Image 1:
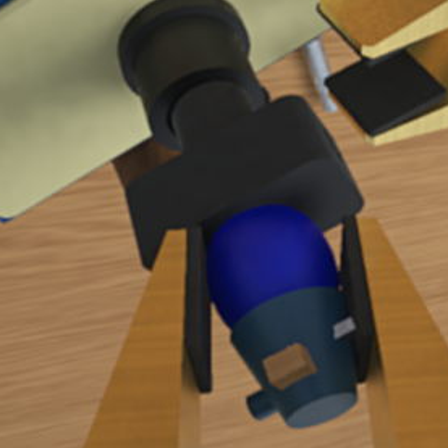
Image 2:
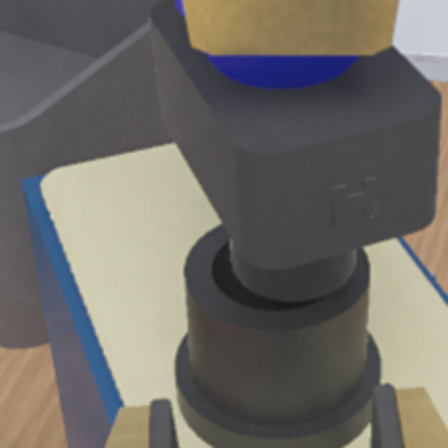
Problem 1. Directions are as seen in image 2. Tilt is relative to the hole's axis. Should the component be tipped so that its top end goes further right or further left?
right
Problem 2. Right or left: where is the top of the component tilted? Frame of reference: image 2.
left
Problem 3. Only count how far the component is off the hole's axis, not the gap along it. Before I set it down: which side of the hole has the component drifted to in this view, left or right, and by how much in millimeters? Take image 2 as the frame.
Right, 2 millimeters
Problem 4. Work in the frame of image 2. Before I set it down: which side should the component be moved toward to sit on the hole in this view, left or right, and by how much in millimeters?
Left, 2 millimeters
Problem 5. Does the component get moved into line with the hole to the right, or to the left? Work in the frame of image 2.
left
